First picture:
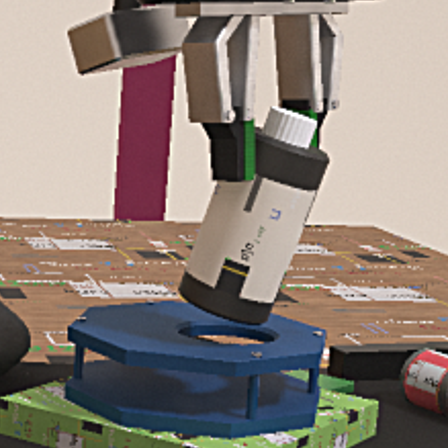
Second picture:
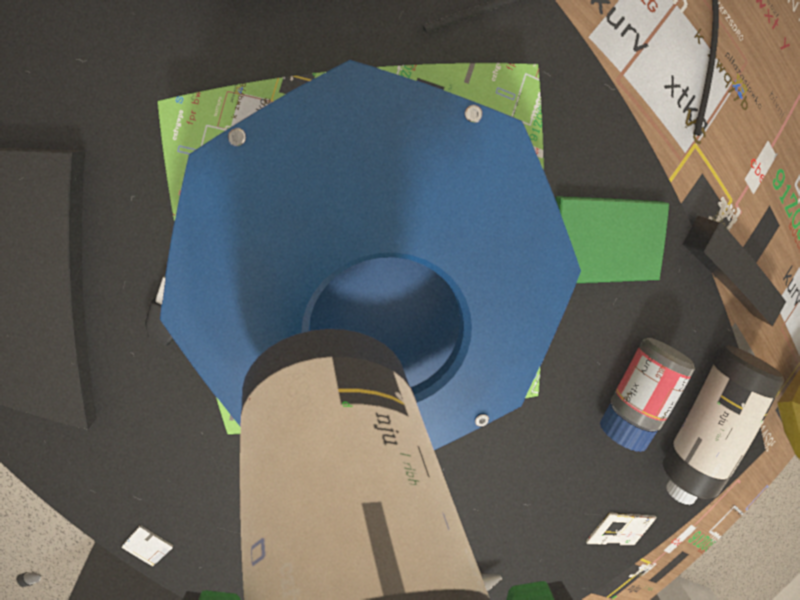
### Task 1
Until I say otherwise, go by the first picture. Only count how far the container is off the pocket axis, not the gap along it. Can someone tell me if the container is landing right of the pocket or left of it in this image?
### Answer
It's landing left of it.
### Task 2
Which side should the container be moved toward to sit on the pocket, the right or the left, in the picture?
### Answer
right
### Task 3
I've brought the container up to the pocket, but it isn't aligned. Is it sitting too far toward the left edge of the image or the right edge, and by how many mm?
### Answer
The left edge, 3.5 mm
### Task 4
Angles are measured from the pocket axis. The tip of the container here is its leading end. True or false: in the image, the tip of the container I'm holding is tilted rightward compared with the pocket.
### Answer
False
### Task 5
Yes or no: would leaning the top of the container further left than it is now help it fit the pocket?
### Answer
yes
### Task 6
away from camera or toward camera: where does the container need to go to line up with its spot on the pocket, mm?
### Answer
away from camera, 20.6 mm
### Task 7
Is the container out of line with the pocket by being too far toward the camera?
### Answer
Yes
